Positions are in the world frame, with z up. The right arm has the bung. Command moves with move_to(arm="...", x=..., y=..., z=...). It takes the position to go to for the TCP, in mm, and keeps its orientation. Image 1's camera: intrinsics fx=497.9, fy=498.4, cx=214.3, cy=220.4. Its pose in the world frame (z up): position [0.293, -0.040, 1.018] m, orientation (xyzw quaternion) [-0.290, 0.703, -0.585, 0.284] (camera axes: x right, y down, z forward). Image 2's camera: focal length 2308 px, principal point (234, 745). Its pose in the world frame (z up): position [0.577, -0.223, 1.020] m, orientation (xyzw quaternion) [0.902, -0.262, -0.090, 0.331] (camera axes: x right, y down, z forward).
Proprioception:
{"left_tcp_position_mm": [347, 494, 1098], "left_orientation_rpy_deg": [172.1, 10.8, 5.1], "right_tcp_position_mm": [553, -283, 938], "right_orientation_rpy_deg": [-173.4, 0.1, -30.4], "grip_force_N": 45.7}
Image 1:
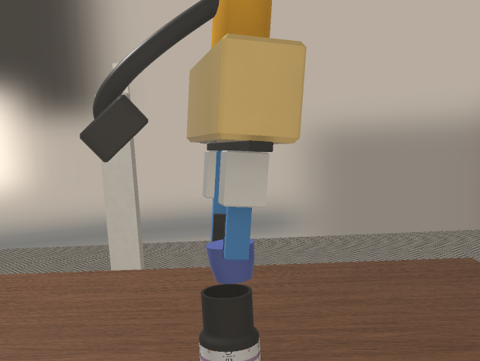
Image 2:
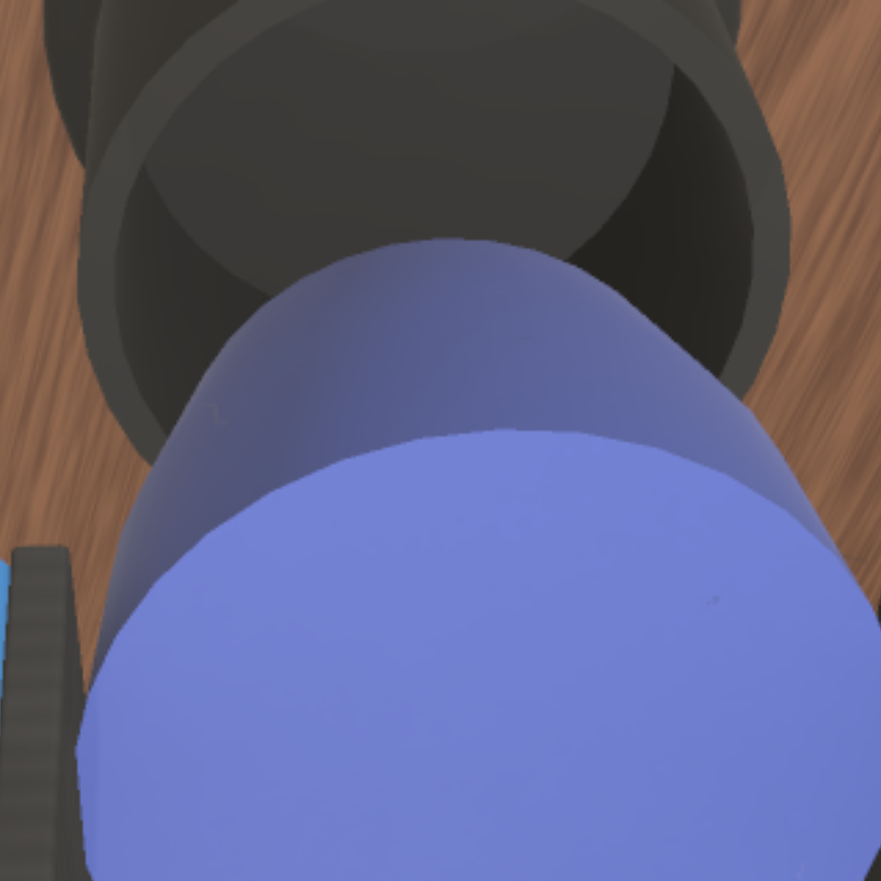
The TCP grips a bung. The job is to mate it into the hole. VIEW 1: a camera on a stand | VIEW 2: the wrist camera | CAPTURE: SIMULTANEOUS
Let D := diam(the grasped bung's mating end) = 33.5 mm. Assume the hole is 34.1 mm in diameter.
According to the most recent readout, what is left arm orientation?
[172.1, 10.8, 5.1]
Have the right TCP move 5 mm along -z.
move_to(arm="right", x=553, y=-283, z=933)
